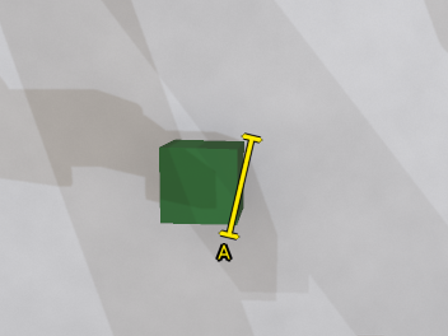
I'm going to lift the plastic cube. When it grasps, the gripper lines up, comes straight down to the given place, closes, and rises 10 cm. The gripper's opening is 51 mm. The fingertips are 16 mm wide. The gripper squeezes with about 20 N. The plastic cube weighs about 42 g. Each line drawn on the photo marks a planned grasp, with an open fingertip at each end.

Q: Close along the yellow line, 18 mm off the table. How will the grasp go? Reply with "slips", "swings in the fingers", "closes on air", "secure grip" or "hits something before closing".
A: secure grip
